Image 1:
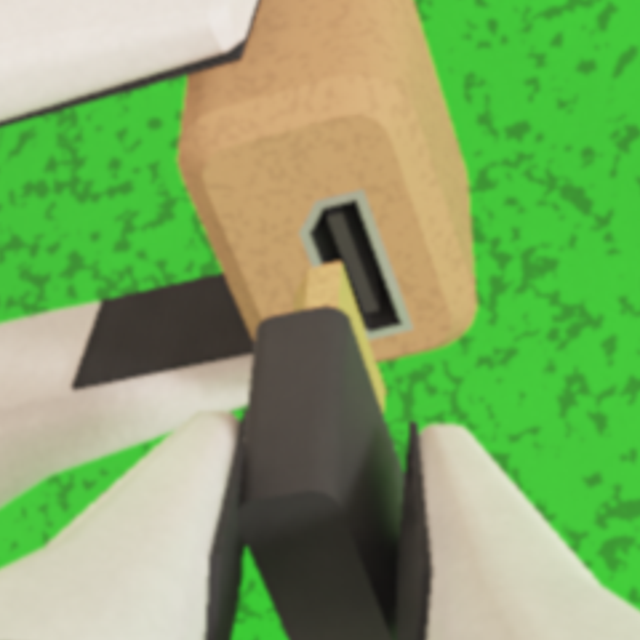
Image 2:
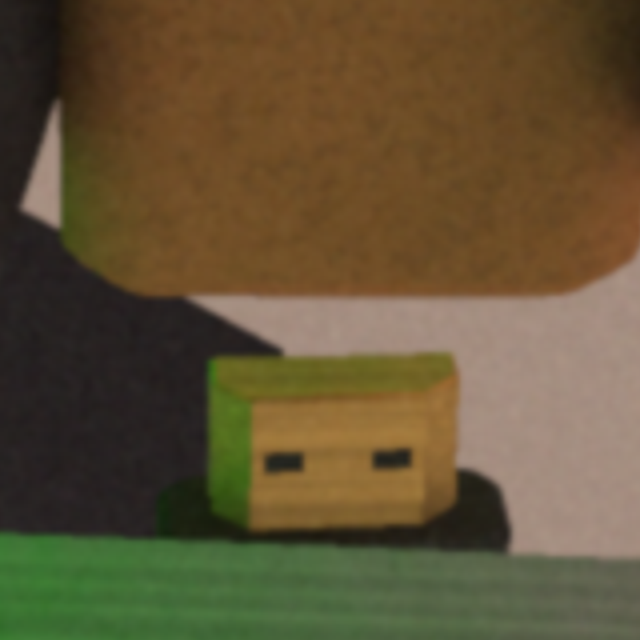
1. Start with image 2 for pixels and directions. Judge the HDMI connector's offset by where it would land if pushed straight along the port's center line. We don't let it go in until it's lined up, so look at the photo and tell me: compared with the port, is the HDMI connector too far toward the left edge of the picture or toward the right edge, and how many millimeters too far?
Toward the right edge, 2.5 mm
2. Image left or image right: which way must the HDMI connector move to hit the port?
Image left
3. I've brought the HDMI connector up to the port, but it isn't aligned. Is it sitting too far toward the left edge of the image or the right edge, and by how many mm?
The right edge, 2.5 mm
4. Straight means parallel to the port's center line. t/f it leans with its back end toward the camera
true
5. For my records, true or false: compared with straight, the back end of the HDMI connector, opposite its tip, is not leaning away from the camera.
True
